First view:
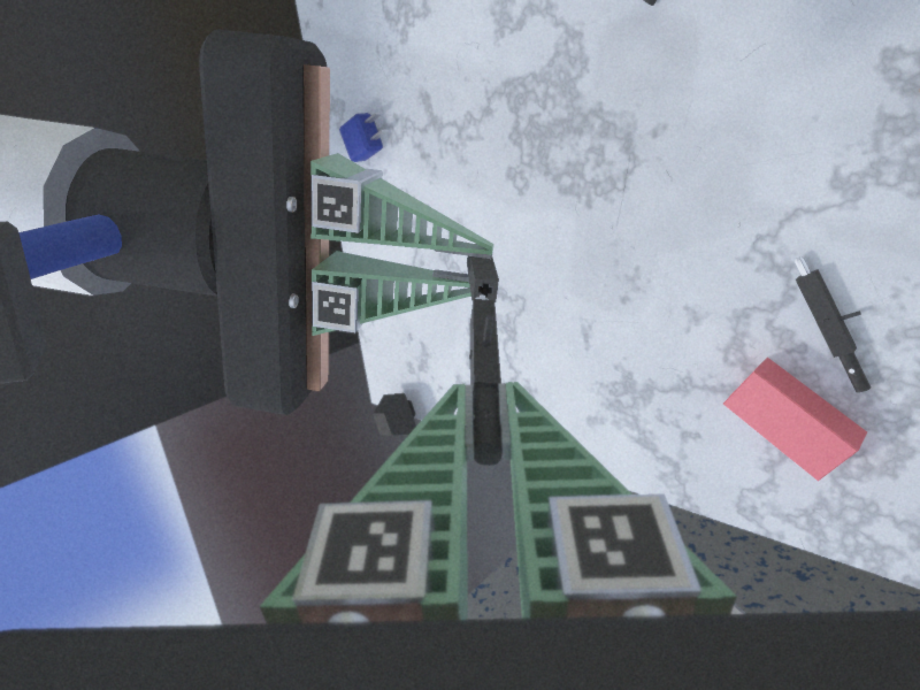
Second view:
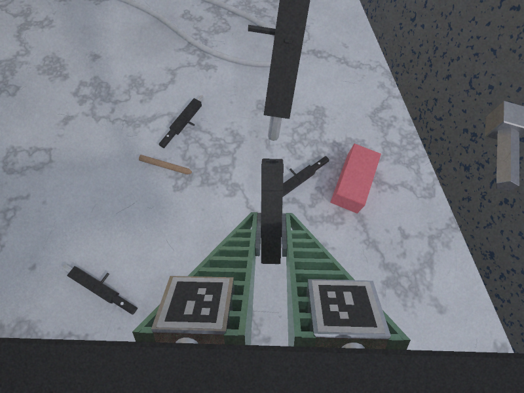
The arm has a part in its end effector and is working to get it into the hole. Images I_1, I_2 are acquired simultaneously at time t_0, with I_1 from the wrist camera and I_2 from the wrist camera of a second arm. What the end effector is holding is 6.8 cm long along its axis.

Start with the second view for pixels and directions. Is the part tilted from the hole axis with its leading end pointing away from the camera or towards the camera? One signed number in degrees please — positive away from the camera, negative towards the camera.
2
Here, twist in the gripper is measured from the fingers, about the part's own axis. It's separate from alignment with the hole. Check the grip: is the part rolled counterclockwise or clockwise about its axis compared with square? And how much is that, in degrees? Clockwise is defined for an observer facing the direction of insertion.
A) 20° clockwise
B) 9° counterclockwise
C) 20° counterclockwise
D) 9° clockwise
D
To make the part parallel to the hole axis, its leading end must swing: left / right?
right
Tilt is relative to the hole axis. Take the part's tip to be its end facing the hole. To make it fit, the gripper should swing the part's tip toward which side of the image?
Right
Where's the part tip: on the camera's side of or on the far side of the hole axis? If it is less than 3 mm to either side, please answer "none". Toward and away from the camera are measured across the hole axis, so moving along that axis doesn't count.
none
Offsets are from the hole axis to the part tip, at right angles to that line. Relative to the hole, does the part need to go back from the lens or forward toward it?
Back from the lens, 2 mm.
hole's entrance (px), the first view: (485, 290)
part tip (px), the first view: (481, 298)
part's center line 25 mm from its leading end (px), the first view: (483, 342)
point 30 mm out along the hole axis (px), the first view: (493, 327)
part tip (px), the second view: (272, 139)
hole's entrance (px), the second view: (272, 161)
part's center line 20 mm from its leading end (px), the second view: (282, 79)
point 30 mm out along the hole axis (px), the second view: (273, 73)
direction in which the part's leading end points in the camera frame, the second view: [-0.14, 0.90, 0.42]
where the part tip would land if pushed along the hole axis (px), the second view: (272, 163)
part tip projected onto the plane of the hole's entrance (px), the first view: (480, 289)
